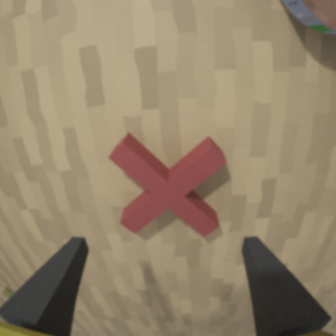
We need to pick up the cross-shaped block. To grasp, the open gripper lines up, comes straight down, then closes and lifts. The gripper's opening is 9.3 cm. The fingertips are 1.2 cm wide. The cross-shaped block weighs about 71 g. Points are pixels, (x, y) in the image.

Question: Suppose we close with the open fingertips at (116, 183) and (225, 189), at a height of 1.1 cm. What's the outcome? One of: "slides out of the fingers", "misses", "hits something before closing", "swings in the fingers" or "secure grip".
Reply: secure grip
